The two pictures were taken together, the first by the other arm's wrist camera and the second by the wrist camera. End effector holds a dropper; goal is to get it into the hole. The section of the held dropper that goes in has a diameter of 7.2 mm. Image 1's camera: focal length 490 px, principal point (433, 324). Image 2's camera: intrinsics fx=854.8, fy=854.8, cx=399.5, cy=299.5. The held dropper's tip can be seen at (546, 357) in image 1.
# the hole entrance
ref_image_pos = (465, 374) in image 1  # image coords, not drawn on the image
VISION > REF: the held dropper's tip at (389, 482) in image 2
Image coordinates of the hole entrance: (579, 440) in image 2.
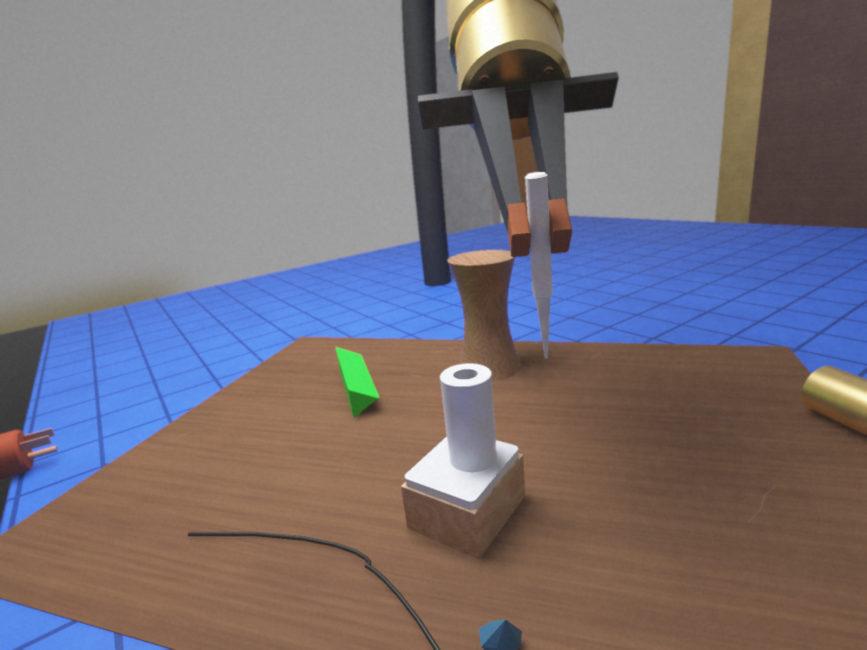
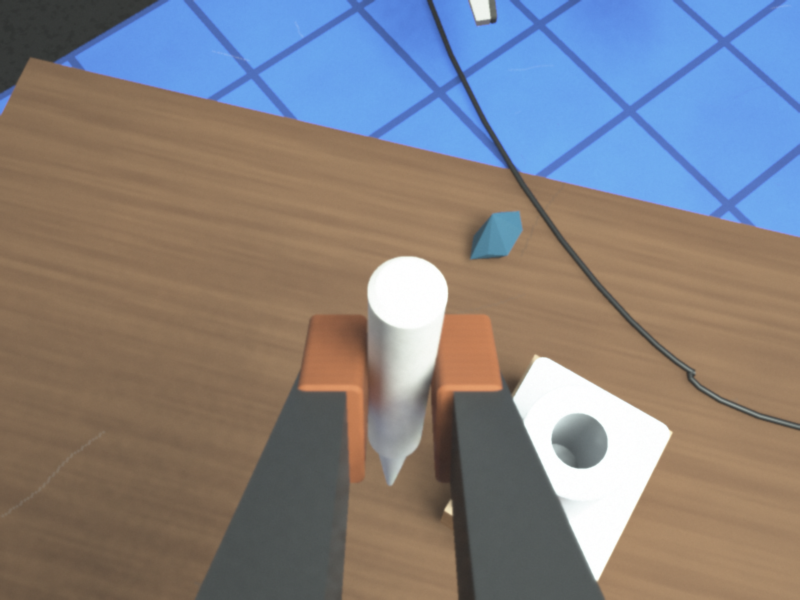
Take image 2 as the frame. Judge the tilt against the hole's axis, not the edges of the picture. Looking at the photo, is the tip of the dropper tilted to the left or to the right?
To the left.
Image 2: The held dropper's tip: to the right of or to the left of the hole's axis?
Left
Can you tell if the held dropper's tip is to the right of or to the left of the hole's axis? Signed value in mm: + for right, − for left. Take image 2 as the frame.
-41
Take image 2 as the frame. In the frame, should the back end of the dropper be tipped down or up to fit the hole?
down
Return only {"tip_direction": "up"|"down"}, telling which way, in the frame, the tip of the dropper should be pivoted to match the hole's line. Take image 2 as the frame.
{"tip_direction": "up"}
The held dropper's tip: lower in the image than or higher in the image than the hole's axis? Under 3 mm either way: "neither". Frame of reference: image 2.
Lower
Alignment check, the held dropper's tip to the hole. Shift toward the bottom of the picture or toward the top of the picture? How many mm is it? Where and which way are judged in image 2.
Up, 9 mm
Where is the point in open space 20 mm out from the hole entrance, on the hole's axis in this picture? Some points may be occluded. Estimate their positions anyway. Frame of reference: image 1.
(462, 336)
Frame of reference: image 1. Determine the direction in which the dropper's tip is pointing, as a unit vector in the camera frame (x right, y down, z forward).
[0.14, 0.90, 0.40]
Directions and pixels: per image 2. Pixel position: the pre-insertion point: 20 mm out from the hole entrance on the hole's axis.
(599, 419)
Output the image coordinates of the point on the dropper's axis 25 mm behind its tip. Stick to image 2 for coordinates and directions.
(393, 448)
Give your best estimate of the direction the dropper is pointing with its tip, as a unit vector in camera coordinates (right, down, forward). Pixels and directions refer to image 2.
[-0.03, 0.44, 0.90]
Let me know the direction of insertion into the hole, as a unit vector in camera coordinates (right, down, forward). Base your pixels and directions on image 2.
[0.00, 0.36, 0.93]
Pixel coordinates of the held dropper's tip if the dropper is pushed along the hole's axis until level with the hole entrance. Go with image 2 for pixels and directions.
(390, 483)
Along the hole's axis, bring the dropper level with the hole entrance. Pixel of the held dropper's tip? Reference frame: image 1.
(546, 360)
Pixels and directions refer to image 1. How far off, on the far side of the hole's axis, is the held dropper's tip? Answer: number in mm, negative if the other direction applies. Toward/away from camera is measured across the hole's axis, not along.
+12
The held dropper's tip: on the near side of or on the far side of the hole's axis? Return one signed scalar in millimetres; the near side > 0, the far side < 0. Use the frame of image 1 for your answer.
-12
